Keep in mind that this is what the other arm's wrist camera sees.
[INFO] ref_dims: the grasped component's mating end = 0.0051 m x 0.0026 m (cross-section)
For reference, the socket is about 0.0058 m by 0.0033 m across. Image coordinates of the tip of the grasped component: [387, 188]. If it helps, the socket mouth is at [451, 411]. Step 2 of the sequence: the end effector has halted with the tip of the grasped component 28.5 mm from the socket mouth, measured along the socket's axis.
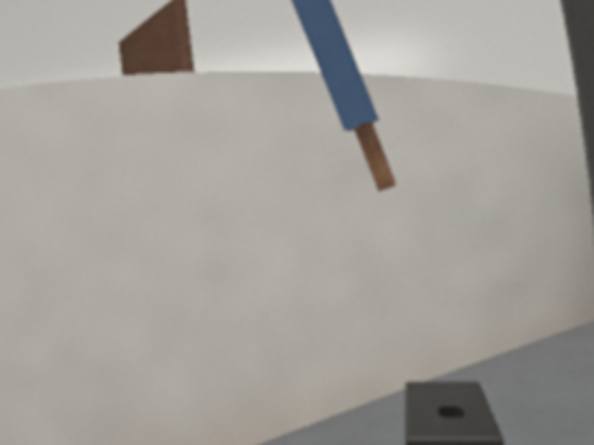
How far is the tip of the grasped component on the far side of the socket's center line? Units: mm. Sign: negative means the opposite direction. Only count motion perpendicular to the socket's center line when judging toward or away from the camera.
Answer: 8

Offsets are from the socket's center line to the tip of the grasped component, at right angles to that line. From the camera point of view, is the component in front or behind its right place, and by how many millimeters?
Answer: Behind, 8 mm

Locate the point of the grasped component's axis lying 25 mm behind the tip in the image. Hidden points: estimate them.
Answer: [319, 16]

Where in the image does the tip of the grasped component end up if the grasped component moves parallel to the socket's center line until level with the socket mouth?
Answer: [388, 395]

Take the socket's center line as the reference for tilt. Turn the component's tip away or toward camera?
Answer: toward

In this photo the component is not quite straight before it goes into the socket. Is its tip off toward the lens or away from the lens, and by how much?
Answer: Away from the lens, 6.5°

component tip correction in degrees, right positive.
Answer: -20.1

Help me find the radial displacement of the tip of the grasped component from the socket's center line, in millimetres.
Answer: 12 mm
